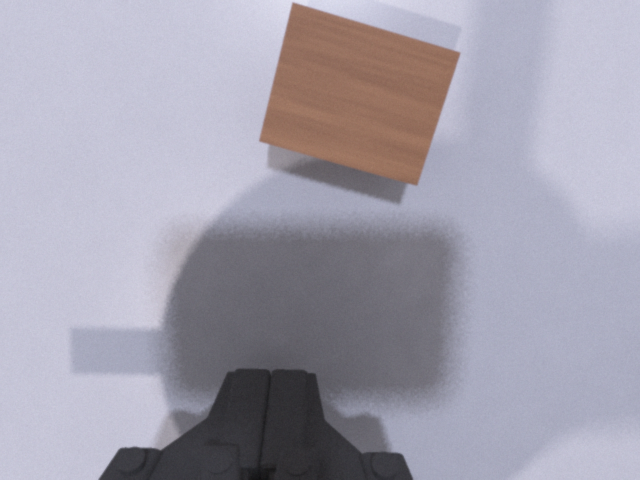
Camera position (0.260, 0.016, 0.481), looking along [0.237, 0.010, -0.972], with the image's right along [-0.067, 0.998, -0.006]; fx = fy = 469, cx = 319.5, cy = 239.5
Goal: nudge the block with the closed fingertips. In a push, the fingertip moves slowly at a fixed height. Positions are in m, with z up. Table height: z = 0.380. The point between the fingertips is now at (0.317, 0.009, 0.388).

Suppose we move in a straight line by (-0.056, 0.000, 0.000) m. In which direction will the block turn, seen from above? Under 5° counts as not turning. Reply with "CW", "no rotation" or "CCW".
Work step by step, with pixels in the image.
The push goes from (272, 389) to (282, 129).
In the image, it goes mostly up.
The center of mass is at (354, 100).
The push's line passes left of the center of mass.
Pushing up, left of the center of mass, turns it clockwise.
Answer: CW

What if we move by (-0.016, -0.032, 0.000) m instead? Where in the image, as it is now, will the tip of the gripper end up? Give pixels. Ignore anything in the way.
(124, 311)

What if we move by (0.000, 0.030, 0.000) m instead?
(407, 397)

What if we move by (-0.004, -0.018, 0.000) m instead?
(192, 368)

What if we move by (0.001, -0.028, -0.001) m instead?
(146, 382)
